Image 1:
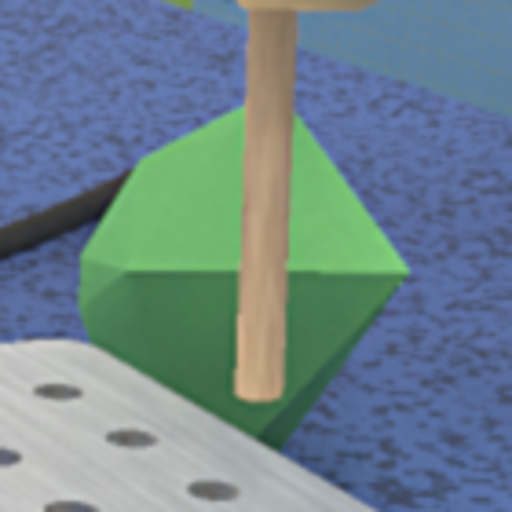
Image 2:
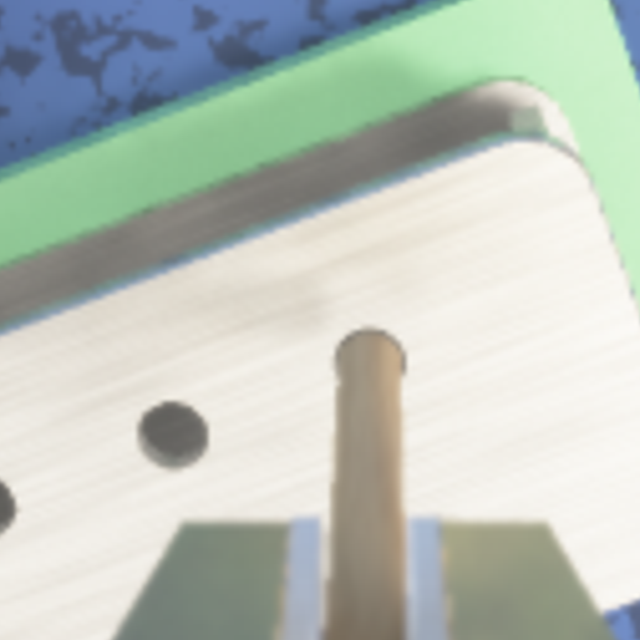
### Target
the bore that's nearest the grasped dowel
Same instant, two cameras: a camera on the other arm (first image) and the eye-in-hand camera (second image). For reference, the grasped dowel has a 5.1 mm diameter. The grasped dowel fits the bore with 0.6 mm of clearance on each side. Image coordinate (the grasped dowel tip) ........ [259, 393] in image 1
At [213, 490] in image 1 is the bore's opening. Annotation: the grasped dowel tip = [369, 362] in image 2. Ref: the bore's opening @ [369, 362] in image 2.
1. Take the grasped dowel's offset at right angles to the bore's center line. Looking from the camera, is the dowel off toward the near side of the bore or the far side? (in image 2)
Near side

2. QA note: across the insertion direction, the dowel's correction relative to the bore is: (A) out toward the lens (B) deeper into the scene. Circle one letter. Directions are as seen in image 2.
B

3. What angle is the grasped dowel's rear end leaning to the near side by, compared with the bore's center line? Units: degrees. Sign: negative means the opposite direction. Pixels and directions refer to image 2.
-4

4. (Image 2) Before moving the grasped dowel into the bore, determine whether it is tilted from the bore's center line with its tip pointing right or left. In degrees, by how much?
0 degrees
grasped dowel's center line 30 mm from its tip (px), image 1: [269, 122]
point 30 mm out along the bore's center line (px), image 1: [239, 229]
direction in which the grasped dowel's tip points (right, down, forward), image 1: [0.04, 0.91, 0.42]
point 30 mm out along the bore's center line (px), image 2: [369, 498]
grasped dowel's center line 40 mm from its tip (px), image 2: [366, 613]
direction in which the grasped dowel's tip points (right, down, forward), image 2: [-0.01, -0.38, 0.92]
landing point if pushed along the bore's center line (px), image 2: [369, 318]
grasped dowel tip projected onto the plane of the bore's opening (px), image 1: [248, 491]
